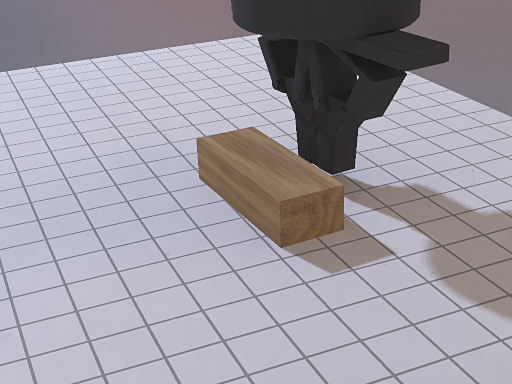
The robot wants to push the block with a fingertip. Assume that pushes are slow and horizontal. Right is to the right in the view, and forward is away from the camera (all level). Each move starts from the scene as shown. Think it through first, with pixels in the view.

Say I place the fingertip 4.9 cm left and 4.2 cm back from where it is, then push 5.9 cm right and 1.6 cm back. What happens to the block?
Center of mass: (265, 181)
Path: (192, 214) to (369, 230)
Looking along the push, its line passes 3.0 cm right of the center of mass.
Pushing on the right turns it counterclockwise.
Answer: It slides, and turns counterclockwise by about 30° (seen from above).

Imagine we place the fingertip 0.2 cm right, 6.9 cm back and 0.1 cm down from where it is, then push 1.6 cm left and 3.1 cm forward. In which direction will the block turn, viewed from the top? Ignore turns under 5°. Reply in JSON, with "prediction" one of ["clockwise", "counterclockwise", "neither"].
Center of mass: (265, 181)
Path: (350, 251) to (294, 209)
The line of the push goes through the center of mass.
That leaves almost no lever to turn it.
Answer: {"prediction": "neither"}
